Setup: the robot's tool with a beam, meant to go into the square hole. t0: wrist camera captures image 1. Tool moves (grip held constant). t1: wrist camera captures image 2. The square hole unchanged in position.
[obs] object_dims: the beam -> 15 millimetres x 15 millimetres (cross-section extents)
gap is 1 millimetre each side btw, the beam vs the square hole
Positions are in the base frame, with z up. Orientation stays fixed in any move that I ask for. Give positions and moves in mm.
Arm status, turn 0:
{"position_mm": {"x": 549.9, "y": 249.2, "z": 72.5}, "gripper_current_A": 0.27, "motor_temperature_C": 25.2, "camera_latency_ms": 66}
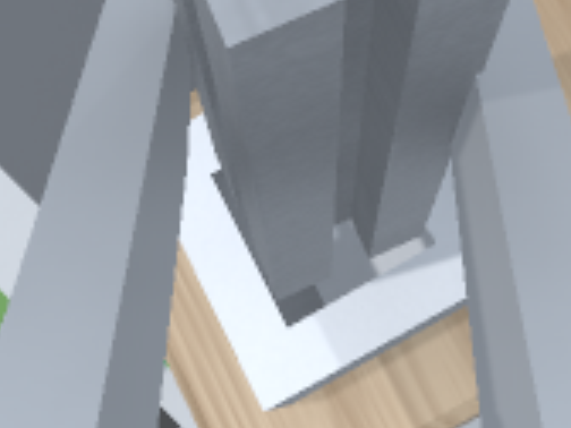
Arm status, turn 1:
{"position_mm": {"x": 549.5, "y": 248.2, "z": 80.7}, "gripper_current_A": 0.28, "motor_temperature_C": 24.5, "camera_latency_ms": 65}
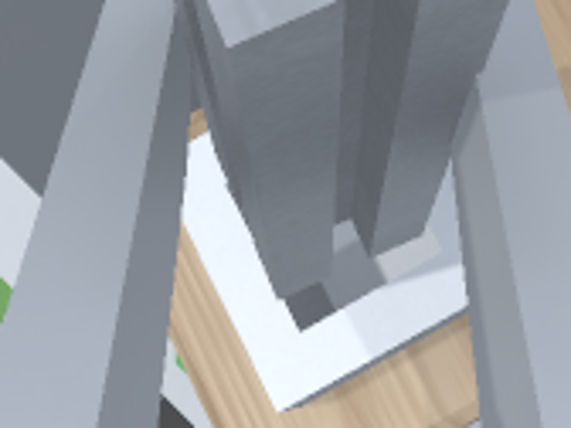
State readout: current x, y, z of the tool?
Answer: {"x": 549.5, "y": 248.2, "z": 80.7}
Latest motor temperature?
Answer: 24.5 C
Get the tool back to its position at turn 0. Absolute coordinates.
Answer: {"x": 549.9, "y": 249.2, "z": 72.5}
